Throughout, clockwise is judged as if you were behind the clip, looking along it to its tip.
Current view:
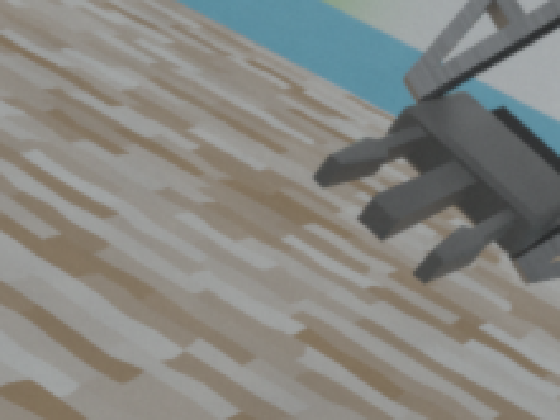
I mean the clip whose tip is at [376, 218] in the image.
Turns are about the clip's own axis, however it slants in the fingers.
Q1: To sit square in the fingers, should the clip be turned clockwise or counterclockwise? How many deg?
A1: 18 degrees counterclockwise
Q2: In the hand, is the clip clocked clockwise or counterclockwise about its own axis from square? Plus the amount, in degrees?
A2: 18 degrees clockwise
